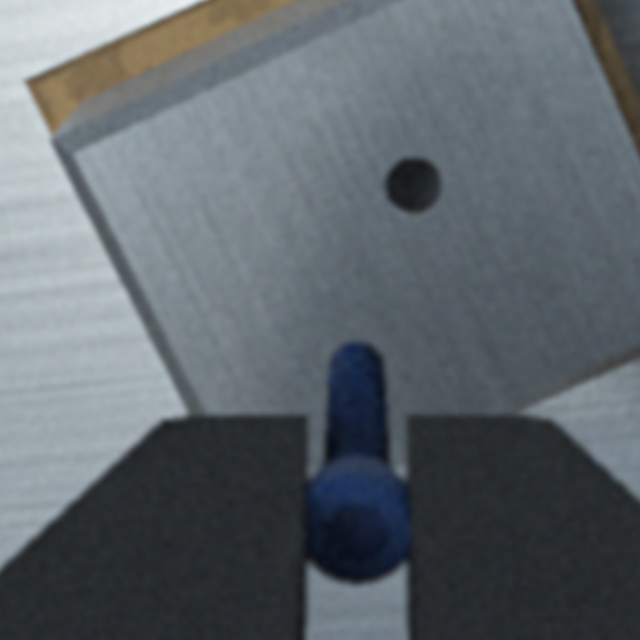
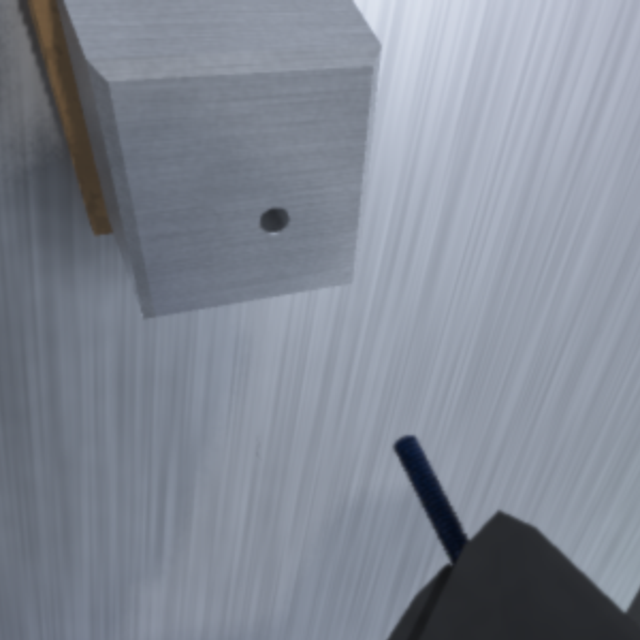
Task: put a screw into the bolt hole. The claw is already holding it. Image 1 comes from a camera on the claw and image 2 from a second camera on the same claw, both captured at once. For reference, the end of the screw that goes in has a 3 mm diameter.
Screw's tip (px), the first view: [357, 367]
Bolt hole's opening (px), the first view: [414, 186]
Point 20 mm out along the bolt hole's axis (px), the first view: [429, 245]
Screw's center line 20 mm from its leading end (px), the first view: [357, 503]
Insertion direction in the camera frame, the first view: [-0.02, -0.25, 0.97]
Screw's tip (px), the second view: [404, 442]
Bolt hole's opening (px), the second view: [275, 221]
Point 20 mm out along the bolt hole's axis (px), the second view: [325, 326]
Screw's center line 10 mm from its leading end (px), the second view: [441, 514]
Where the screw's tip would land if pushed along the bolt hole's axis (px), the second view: [280, 189]
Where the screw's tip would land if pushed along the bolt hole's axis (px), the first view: [345, 205]
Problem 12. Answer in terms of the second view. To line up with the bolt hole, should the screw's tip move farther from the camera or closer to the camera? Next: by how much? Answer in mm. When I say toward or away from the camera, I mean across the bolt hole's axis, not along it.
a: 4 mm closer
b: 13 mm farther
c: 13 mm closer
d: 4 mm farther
d
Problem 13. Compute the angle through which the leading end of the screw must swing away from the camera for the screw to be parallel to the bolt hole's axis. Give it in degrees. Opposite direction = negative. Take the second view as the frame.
-1
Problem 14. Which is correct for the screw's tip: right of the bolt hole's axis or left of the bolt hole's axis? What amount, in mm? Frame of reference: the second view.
Right, 3 mm
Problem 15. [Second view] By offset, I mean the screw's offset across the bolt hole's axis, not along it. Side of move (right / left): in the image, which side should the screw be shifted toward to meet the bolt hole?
Left
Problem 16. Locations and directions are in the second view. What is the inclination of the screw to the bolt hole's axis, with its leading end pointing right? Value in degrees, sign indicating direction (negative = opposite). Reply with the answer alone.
-1
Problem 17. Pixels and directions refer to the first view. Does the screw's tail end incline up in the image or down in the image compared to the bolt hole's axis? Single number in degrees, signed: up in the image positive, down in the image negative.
0
